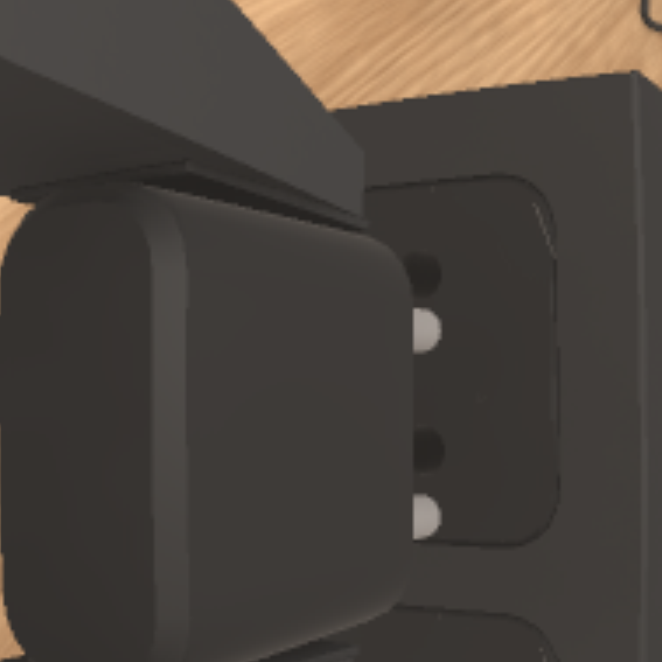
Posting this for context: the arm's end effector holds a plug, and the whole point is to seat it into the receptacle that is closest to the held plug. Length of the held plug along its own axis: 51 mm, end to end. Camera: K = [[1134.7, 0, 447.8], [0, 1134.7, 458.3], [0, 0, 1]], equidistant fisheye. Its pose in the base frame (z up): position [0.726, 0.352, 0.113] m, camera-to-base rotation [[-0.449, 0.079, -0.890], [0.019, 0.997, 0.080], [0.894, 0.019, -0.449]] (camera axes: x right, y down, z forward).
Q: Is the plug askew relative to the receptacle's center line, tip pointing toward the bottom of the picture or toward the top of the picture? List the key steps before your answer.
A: Tip at (423, 423)
50 mm back along its center line: (81, 443)
If it were straight, that would be at (68, 464)
The difference has a component of 20.3 px toward the top of the picture
At about 15.27 px/mm, that's 20.3 / 15.27 = 1.3 mm
Its back end leans asin(1.3 / 50) = 1° that way, so its tip points toward the bottom of the picture
=> down
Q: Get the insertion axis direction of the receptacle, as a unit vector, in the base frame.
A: [-1.00, 0.00, 0.00]
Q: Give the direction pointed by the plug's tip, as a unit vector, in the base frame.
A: [-1.00, 0.03, -0.03]
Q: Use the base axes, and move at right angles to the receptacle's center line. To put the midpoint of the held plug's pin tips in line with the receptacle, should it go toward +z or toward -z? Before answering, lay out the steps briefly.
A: Move toward the bottom of the picture ≈ -6.4 mm, along [0.00, 1.00, 0.04]
Move away from the viewer ≈ 2.6 mm, along [0.00, 0.04, -1.00]
z: -6.4 × 0.04 + 2.6 × -1.0 = -2.9 mm
=> -z
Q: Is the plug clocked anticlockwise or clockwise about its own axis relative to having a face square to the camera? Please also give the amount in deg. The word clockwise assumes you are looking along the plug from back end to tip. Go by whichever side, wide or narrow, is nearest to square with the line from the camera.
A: clockwise, 4°
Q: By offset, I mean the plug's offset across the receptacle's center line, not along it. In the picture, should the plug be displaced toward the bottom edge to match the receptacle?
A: No
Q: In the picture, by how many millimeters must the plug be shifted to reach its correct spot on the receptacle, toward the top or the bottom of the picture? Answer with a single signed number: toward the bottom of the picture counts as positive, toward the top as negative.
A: -6.4 mm
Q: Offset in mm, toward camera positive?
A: 2.6 mm
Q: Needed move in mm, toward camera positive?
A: -2.6 mm
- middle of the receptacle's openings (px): (420, 362)
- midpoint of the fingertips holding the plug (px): (275, 435)
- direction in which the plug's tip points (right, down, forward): [0.43, -0.05, 0.90]
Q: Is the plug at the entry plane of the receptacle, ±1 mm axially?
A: no
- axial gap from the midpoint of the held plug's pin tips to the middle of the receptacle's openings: 5.1 mm
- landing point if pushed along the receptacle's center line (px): (445, 421)
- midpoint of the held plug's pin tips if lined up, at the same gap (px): (397, 362)
